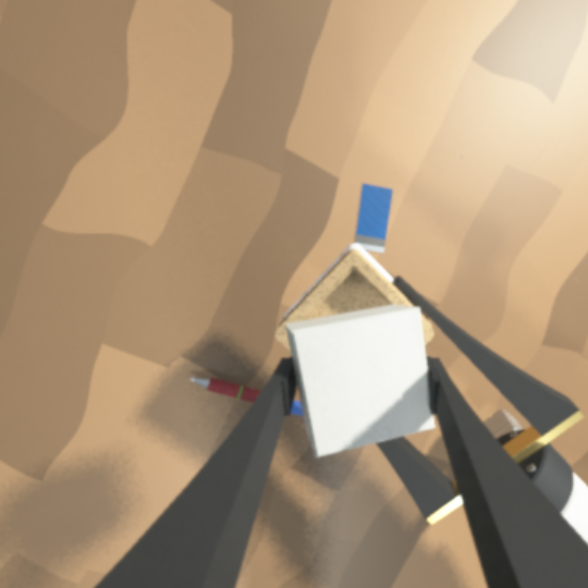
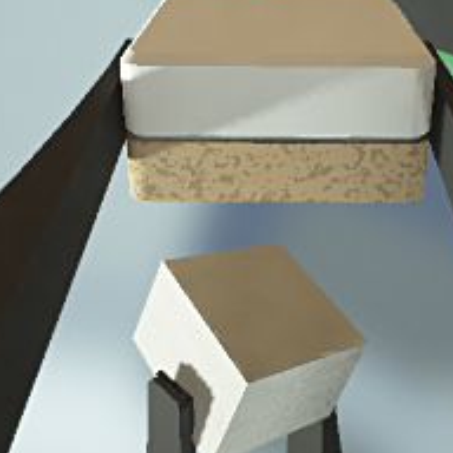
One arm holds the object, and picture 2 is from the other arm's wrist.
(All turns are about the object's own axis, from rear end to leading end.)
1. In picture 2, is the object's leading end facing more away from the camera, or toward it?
toward

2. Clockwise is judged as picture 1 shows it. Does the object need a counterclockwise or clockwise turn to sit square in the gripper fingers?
clockwise

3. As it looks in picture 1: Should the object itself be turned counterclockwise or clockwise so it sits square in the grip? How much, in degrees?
9.1 degrees clockwise
